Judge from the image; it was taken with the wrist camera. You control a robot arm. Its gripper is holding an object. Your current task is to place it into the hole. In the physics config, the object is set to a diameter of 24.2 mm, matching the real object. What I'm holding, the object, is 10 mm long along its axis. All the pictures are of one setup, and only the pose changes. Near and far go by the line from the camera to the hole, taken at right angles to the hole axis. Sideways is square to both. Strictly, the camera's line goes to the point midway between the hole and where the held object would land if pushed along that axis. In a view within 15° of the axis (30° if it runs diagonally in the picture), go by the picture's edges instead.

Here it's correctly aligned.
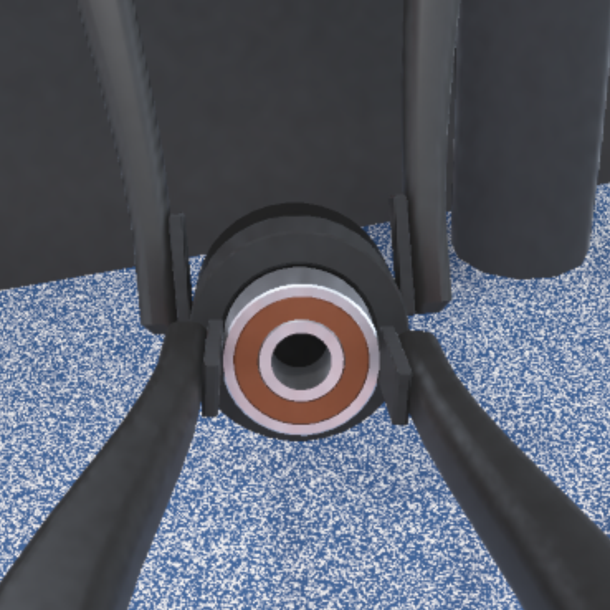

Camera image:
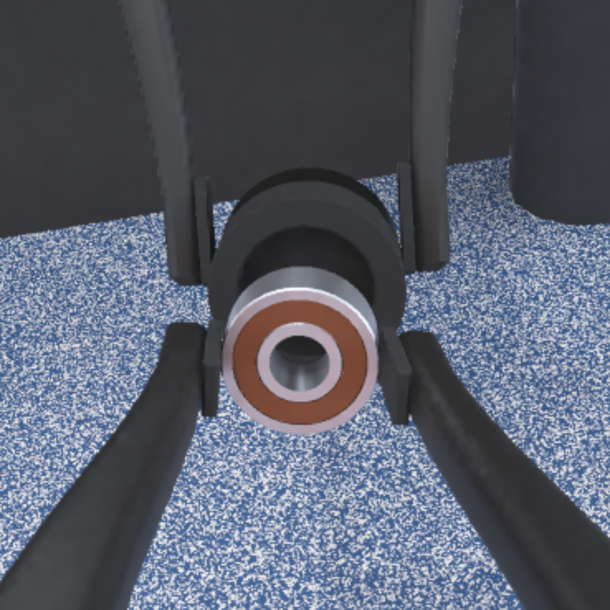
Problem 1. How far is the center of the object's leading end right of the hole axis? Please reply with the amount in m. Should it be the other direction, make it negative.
0.0000
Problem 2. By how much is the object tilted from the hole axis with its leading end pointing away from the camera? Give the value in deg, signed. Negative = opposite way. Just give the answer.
0.0
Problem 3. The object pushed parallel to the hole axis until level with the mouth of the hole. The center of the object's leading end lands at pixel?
(305, 293)

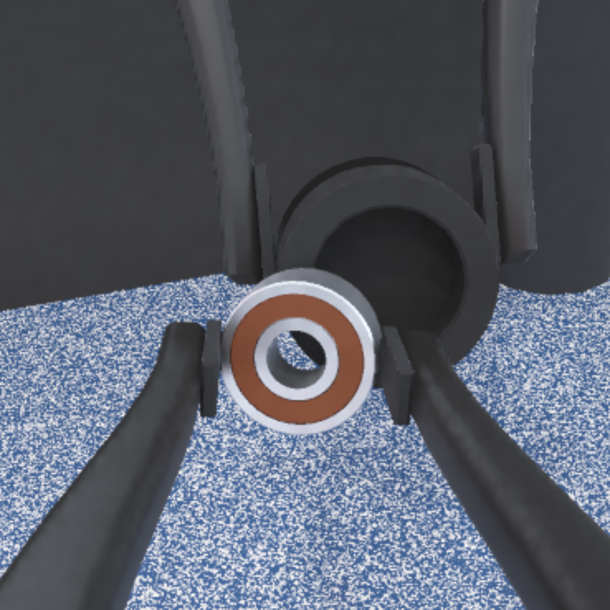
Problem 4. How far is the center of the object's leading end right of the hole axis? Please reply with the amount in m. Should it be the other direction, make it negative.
-0.0133
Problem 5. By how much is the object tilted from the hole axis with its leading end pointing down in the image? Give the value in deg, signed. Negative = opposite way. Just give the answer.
0.4
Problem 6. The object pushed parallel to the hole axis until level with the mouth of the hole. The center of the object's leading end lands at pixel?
(304, 337)

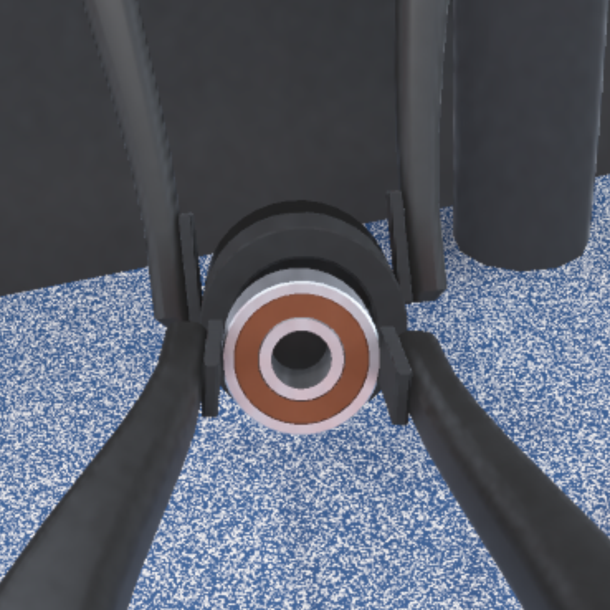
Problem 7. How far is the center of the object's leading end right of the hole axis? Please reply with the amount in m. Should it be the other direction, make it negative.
-0.0010
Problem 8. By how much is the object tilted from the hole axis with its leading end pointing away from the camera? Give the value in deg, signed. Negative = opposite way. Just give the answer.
3.3
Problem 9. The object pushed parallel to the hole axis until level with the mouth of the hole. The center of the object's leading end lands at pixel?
(295, 320)

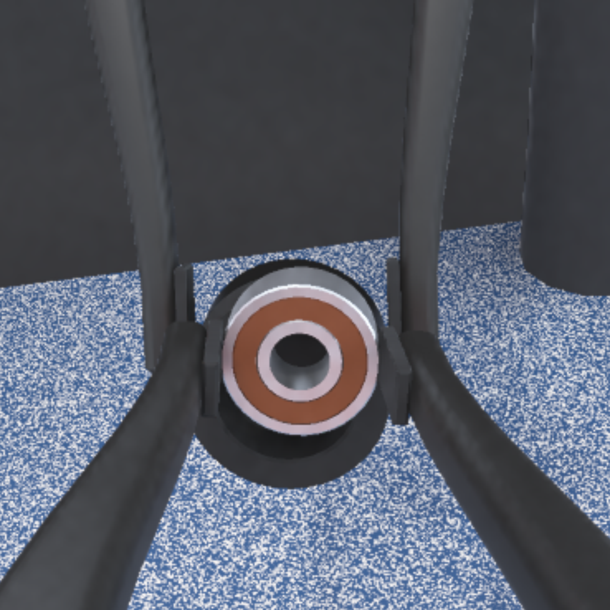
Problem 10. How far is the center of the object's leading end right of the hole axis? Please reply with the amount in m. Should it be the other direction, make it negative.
0.0010
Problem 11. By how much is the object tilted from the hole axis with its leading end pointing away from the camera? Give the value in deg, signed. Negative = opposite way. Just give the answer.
1.0
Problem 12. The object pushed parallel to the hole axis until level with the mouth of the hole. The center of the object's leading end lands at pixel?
(304, 324)

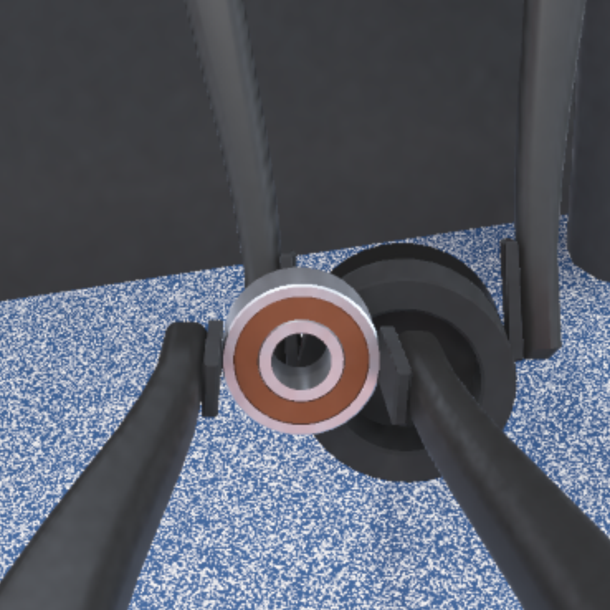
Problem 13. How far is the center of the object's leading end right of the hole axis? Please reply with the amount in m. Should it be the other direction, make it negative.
-0.0173
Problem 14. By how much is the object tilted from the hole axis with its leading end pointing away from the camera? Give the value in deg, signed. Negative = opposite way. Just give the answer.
1.2
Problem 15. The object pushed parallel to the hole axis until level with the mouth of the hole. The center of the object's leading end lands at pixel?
(299, 334)

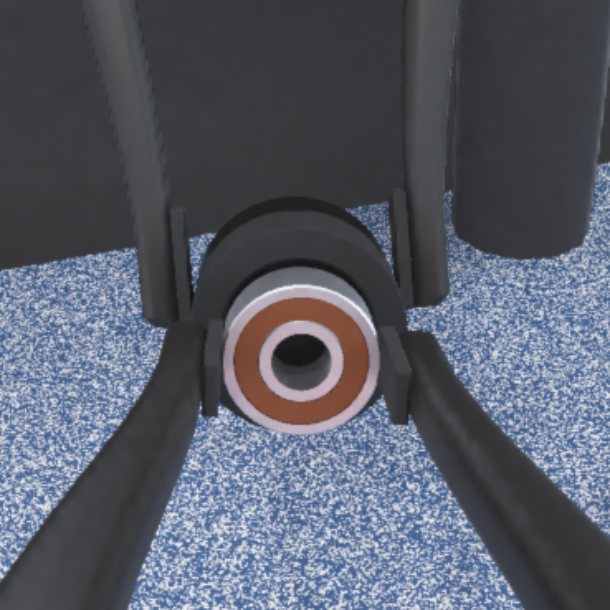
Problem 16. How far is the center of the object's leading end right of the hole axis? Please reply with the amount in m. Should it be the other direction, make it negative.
0.0000
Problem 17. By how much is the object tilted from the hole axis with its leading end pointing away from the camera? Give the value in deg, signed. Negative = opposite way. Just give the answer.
0.3
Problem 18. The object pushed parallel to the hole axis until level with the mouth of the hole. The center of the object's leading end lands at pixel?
(297, 333)

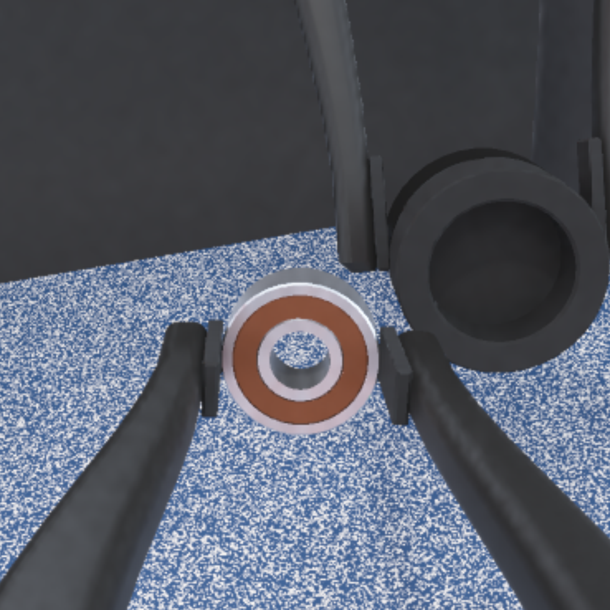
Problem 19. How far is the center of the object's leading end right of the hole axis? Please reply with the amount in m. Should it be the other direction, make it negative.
-0.0344
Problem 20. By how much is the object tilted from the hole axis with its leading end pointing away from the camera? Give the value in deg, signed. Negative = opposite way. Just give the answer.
2.2
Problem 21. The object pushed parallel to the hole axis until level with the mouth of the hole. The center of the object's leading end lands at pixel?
(299, 318)
